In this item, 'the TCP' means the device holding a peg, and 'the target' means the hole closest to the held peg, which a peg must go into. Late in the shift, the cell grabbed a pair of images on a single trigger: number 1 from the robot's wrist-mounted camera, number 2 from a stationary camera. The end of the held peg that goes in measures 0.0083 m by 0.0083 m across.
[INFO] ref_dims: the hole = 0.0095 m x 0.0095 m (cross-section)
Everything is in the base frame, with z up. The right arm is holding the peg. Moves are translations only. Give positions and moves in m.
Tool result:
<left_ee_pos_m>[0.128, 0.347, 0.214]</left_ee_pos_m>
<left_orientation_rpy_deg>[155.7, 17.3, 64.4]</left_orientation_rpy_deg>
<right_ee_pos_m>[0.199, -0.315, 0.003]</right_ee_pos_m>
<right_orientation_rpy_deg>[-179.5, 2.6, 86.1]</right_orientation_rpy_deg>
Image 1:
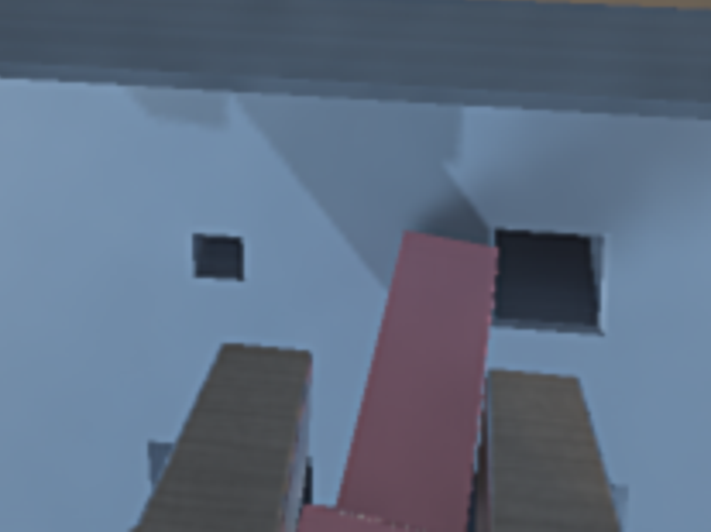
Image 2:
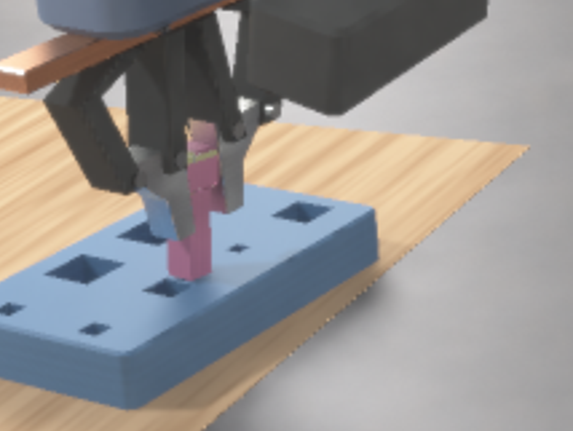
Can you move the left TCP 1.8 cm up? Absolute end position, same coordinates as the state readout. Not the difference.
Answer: [0.128, 0.347, 0.232]
